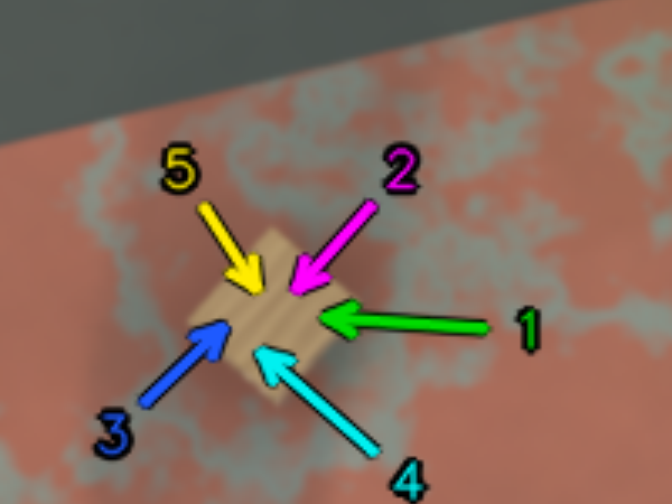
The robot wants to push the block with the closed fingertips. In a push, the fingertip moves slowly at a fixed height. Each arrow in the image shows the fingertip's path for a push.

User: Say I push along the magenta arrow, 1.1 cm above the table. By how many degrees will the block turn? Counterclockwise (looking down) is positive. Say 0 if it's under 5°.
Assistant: 0
